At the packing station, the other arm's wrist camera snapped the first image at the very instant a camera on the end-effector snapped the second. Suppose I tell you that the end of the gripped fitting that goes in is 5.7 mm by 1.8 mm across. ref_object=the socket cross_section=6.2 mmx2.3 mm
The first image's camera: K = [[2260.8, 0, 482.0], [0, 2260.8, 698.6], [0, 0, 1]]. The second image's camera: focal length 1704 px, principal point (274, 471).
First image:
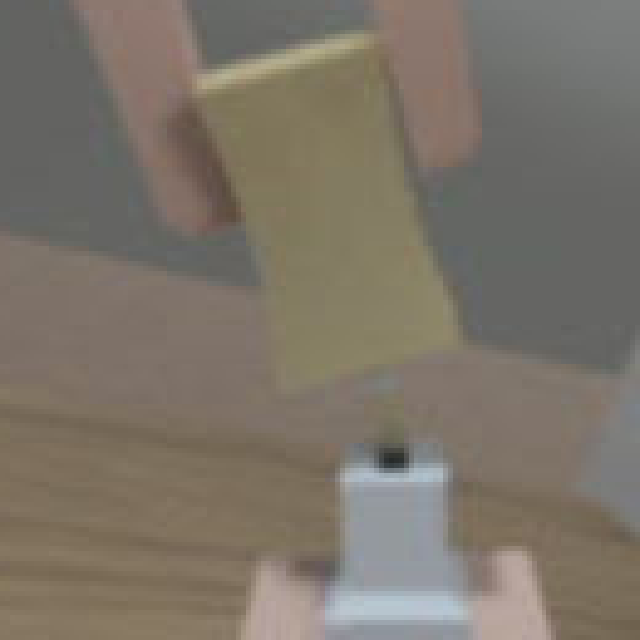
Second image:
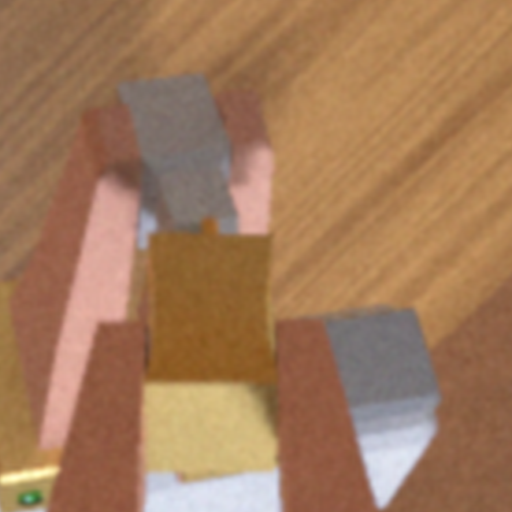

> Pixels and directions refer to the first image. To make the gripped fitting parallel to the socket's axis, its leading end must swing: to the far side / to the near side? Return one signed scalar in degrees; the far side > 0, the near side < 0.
1
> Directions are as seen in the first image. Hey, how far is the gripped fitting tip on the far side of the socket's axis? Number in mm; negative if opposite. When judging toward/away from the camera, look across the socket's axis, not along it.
3.9
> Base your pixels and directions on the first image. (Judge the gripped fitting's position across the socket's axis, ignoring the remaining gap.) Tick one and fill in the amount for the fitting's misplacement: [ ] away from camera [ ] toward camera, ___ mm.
Away from camera, 3.9 mm
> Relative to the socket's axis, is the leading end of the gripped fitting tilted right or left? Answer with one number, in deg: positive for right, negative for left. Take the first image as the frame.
14
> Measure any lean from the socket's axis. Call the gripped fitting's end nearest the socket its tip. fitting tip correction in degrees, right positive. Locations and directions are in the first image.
-14
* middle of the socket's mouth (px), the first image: (392, 460)
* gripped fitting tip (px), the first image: (394, 441)
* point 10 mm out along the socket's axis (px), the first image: (390, 322)
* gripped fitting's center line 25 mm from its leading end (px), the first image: (300, 101)
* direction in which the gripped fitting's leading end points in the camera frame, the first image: [0.25, 0.90, 0.35]
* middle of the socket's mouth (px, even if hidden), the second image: (205, 257)
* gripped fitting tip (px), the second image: (209, 234)
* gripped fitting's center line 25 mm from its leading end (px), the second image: (211, 407)
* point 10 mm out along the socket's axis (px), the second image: (228, 322)
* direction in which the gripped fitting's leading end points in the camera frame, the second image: [-0.03, -0.78, 0.62]
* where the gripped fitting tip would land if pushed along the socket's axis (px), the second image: (208, 232)
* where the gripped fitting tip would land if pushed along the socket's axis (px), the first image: (394, 446)
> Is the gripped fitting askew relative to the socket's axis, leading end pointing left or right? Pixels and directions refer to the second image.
right
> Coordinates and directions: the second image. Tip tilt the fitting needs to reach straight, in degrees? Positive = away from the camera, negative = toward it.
-5°
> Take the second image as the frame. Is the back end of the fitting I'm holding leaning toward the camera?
Yes.
